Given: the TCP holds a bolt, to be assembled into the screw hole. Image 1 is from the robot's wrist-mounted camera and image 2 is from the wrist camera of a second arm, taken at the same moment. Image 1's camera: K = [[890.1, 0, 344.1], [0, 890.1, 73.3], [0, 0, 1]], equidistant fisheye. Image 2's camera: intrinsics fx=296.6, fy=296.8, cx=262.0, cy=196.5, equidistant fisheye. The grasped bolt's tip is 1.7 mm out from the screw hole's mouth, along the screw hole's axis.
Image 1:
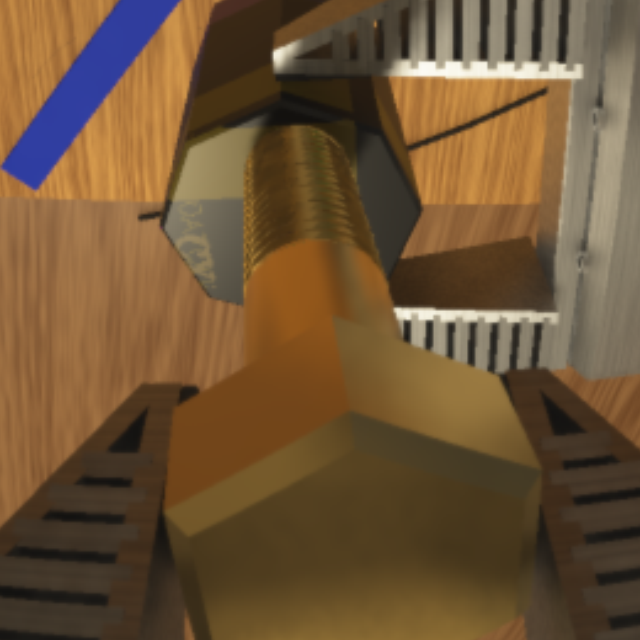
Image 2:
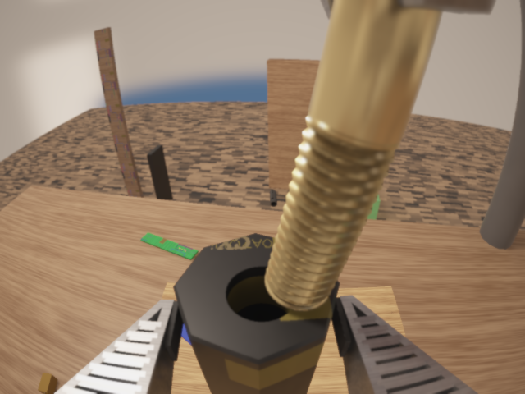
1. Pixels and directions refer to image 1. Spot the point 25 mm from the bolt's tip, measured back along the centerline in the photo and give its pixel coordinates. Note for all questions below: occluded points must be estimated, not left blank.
(304, 229)

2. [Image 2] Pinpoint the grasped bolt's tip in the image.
(296, 284)

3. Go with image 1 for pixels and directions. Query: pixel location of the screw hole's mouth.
(304, 214)

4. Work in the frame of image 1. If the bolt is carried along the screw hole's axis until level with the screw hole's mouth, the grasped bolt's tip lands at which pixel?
(296, 168)

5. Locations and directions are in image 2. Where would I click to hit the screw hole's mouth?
(261, 292)

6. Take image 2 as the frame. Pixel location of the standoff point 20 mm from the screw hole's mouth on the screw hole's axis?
(261, 241)

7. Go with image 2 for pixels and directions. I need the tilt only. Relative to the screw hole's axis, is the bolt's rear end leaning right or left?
Right

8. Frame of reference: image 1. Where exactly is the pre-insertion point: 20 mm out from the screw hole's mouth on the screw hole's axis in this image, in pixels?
(307, 277)

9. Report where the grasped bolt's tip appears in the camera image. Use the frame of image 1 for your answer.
(296, 173)

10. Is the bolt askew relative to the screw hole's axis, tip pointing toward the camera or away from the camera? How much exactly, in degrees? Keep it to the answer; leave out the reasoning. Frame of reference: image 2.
2° away

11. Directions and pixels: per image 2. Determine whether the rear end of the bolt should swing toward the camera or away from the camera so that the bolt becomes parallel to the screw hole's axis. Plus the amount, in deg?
2° away

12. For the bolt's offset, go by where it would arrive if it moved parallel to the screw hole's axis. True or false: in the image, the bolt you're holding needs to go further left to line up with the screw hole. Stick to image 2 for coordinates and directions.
True

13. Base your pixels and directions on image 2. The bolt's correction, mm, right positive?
-10.1 mm

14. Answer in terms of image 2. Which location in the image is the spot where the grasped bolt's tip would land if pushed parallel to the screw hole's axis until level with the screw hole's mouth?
(296, 288)

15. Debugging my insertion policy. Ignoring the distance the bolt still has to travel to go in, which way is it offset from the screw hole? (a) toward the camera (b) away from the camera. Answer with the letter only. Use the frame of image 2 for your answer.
b
